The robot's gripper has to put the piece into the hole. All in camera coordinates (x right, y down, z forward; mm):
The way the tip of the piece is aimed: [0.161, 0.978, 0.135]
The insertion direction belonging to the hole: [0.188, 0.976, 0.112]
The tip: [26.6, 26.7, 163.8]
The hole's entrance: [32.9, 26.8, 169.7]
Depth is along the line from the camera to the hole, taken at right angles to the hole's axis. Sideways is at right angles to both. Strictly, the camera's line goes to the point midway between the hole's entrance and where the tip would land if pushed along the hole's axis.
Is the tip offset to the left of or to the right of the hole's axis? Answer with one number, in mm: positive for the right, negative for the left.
-5.3
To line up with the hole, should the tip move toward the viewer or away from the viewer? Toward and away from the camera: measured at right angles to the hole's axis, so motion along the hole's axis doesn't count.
Away
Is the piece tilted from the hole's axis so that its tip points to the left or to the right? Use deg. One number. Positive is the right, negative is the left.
-2
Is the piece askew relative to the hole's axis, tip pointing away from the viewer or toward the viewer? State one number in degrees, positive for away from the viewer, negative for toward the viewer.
+1
